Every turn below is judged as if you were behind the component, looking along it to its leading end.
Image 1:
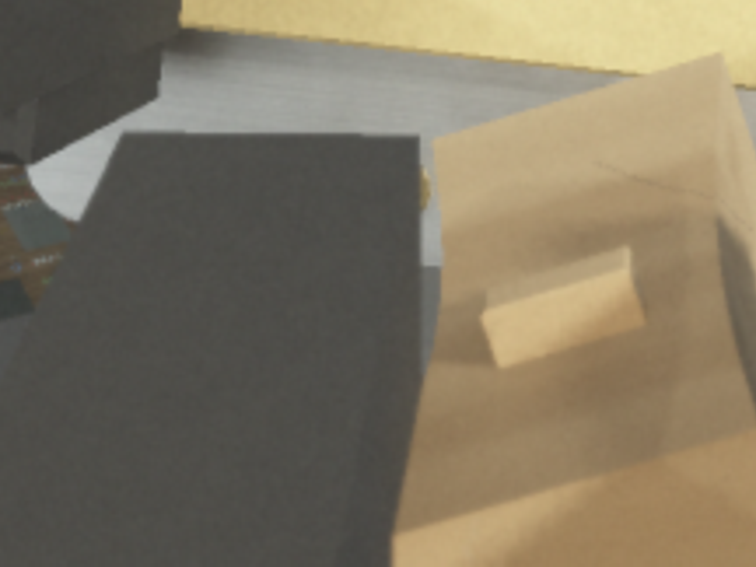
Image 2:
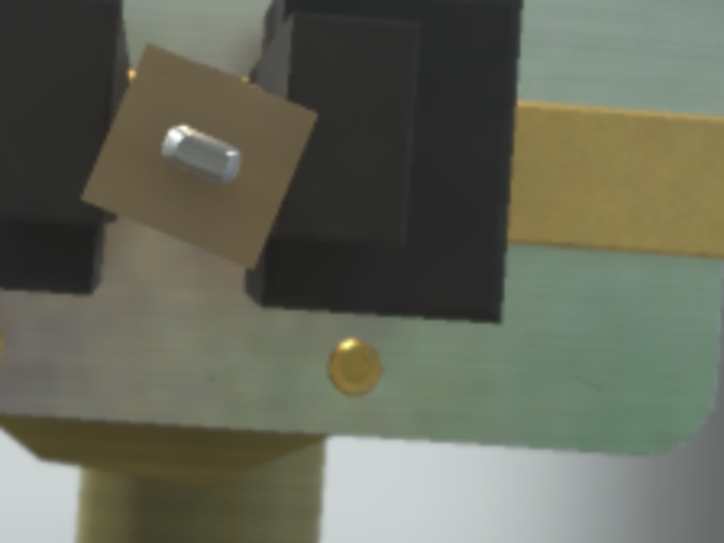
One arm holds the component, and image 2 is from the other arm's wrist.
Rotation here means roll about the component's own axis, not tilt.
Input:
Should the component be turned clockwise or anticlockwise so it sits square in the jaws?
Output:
clockwise

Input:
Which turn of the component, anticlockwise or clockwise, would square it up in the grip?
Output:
clockwise
